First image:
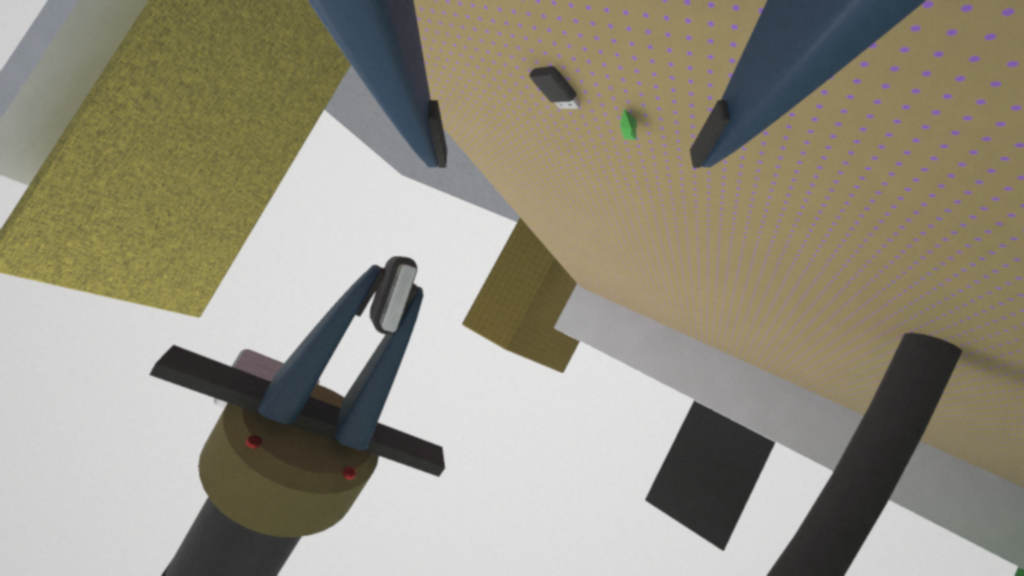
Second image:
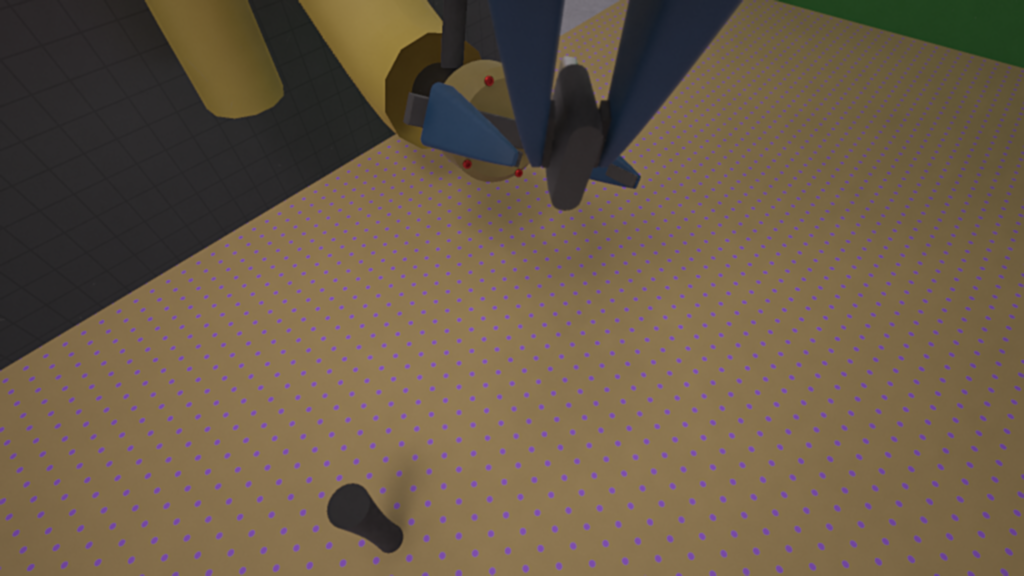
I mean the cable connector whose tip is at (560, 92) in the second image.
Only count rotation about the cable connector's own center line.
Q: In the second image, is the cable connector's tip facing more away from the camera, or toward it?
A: away
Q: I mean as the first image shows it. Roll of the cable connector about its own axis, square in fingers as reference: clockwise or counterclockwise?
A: counterclockwise
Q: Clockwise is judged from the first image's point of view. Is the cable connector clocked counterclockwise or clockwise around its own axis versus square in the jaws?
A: counterclockwise
